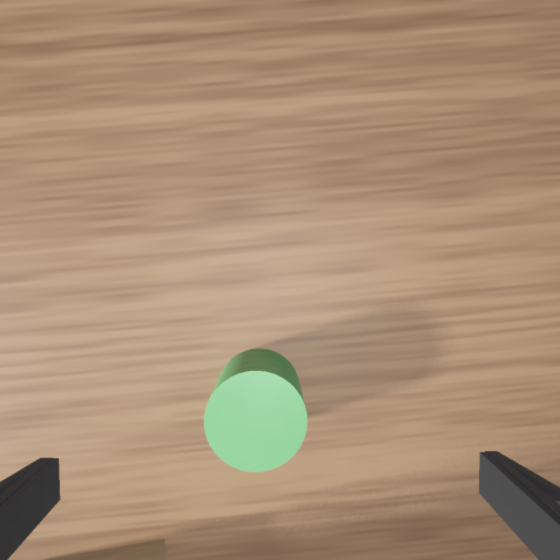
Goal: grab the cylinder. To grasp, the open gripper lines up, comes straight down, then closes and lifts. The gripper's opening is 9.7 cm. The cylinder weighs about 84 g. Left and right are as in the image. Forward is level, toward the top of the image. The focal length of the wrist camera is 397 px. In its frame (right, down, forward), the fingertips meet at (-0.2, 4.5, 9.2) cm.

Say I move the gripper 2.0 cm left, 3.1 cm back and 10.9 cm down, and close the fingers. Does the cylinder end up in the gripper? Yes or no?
Yes
